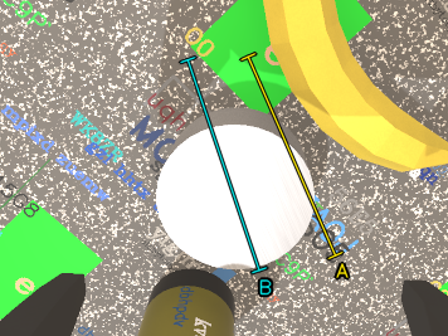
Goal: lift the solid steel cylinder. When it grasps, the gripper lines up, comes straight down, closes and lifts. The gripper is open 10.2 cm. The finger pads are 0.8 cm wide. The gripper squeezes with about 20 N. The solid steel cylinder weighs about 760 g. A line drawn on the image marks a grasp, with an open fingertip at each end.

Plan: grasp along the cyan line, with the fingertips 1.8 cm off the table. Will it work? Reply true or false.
true
